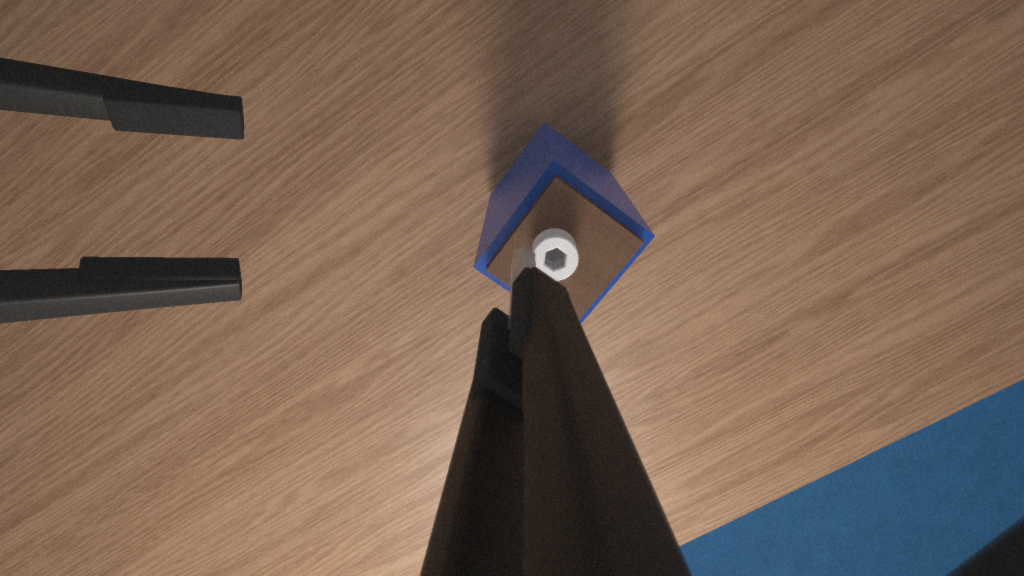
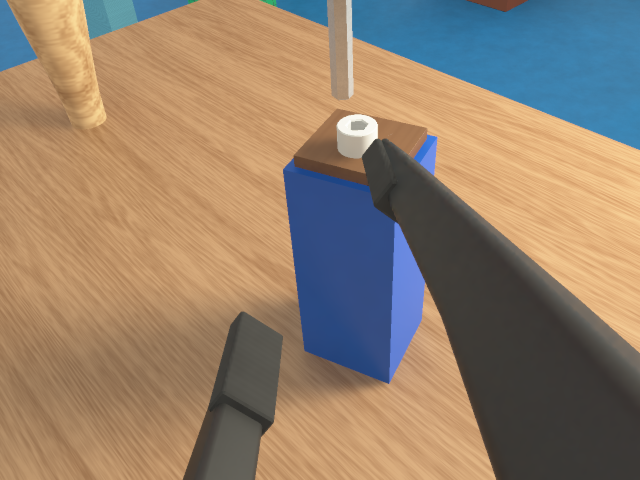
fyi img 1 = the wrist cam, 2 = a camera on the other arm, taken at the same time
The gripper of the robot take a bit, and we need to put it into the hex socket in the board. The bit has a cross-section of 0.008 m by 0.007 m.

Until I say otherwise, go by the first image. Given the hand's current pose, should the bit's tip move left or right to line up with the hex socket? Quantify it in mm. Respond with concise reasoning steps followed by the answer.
Tip at [523, 257], hex socket at [555, 259]
Gap along the axis ≈ 19.9 mm
Pushed straight in, it lands at [523, 239]
Its miss has a component of 30.3 px left
Scale that way ≈ 2.88 px/mm
Offset = 30.3 / 2.88 = 10.5 mm
Answer: 10.5 mm right

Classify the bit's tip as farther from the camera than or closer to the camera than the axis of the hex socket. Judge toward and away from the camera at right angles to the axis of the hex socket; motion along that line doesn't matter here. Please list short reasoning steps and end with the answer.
The first image: tip at [523, 257], hex socket at [555, 259]
The second image: tip at [342, 95], hex socket at [356, 124]
Let g be the gap along the axis, d the offset away from the first image's camera, and s the offset to the right in the first image
s ≈ -10.5 mm
In the first image it looks -2.0 mm out along the axis: 0.32 g + 0.94 d + 0.07 s = -2.0
In the second image it looks 10.5 mm out along the axis: 0.85 g + 0.14 d + 0.51 s = 10.5
Solving: g = 20.0 mm, d = -8.2 mm
Answer: Closer

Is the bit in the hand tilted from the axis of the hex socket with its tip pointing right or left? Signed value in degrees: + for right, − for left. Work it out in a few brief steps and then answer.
Tip at [523, 257]
10 mm back along its center line: [523, 268]
If it were straight, that would be at [523, 268]
The difference has a component of 0.0 px right
At about 3.33 px/mm, that's 0.0 / 3.33 = 0.0 mm
Its tail end leans asin(0.0 / 10) = 0° that way
Answer: 0

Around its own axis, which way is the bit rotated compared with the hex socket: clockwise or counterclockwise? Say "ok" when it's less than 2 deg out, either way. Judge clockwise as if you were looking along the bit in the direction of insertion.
ok
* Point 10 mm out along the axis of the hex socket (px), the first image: [556, 268]
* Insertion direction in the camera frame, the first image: [0.00, -0.38, 0.93]
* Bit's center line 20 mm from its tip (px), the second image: [340, 43]
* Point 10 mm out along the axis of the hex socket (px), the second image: [356, 102]
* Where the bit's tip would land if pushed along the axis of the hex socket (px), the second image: [344, 141]

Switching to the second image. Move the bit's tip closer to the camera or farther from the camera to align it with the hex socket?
Farther

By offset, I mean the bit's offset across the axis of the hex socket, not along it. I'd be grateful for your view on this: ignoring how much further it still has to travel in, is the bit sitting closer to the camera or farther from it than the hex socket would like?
closer
